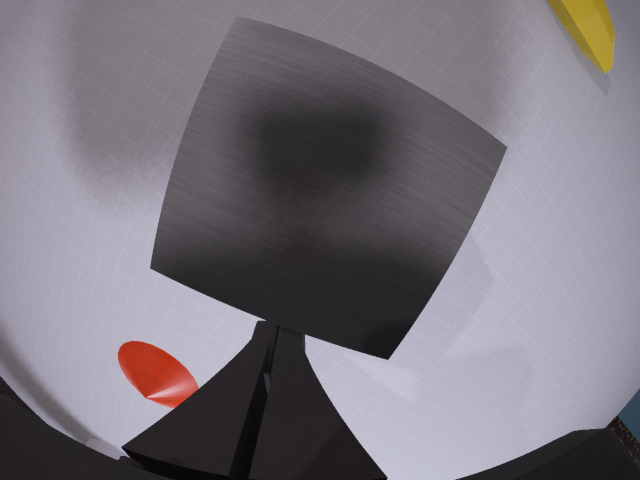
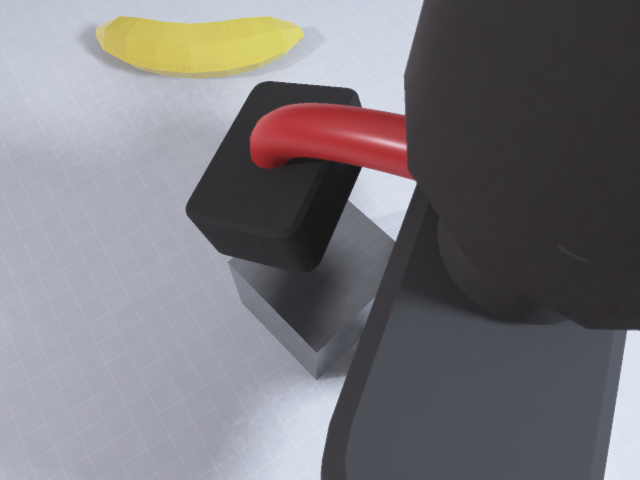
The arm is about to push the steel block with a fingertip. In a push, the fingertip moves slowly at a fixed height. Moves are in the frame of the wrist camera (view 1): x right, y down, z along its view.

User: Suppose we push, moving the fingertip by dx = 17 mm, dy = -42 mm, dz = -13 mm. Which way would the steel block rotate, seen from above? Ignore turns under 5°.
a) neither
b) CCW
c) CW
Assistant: b
